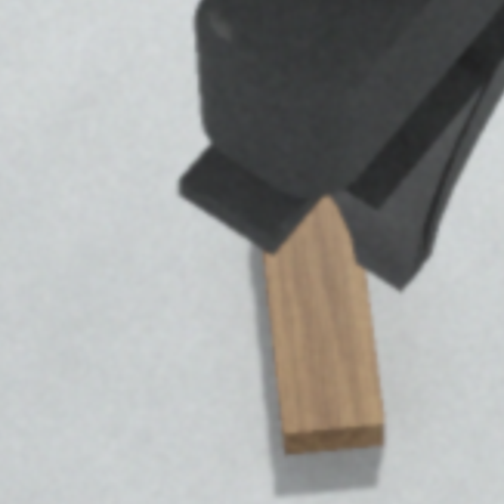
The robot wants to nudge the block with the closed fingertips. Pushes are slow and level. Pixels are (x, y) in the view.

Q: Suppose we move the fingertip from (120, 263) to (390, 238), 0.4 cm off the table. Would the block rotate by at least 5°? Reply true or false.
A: true
